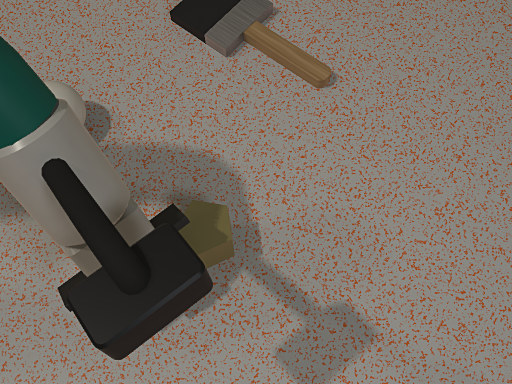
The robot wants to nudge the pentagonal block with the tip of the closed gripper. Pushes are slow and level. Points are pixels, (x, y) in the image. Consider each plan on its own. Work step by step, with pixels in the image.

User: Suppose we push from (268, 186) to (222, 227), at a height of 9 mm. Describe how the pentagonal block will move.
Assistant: Center of mass: (207, 234)
The line of the push goes through the center of mass.
That leaves almost no lever to turn it.
Answer: It slides along with almost no turn.

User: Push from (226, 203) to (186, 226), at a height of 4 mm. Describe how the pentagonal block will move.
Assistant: Center of mass: (207, 234)
Looking along the push, its line passes 20 mm right of the center of mass.
Pushing on the right turns it counterclockwise.
Answer: It slides, and turns counterclockwise by about 35° (seen from above).

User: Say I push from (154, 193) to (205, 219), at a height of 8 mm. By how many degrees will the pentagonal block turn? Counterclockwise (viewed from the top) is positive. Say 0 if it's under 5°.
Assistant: Center of mass: (207, 234)
Looking along the push, its line passes 13 mm left of the center of mass.
Pushing on the left turns it clockwise.
Answer: -17
